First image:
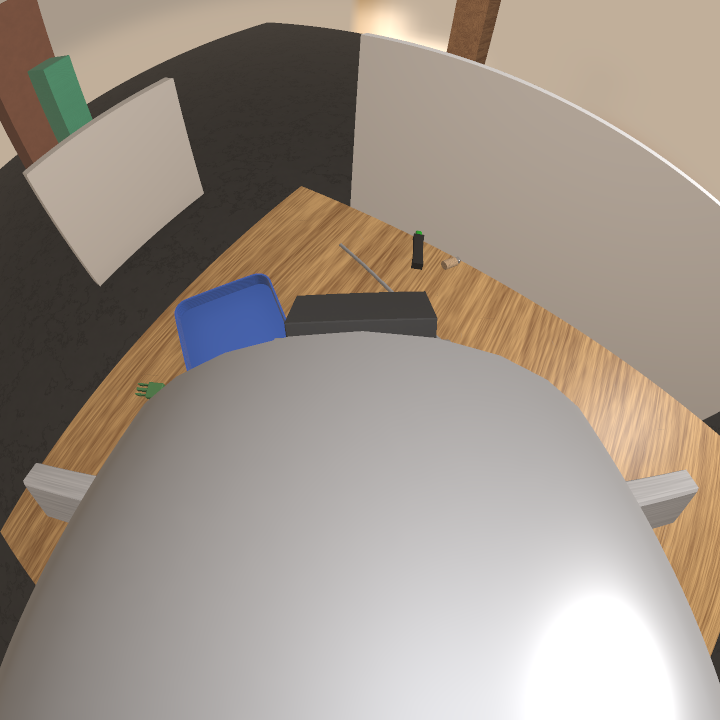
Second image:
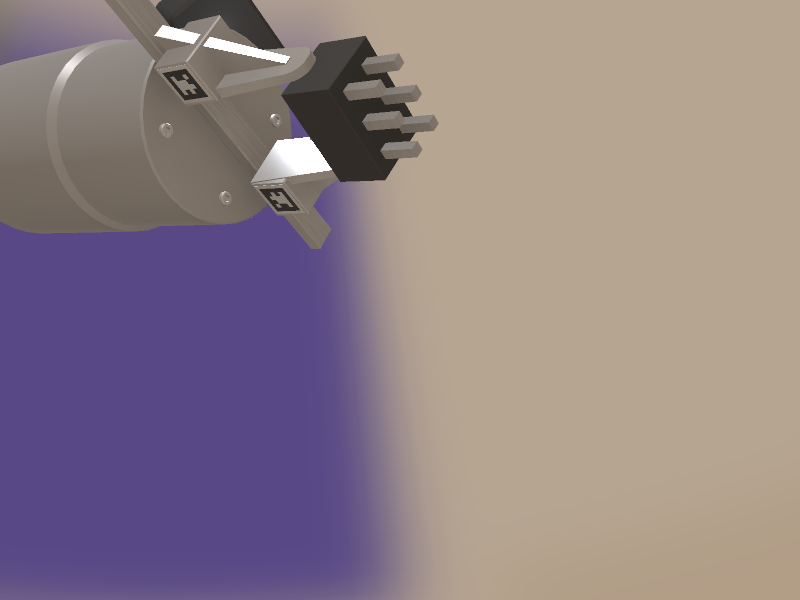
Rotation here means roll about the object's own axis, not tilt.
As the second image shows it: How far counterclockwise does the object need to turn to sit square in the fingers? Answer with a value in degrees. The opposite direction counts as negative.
3
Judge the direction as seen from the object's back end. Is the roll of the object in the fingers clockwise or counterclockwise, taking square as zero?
counterclockwise
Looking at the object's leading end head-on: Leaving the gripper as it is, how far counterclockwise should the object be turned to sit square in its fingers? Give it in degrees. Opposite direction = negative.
3
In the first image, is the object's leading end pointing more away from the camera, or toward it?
away
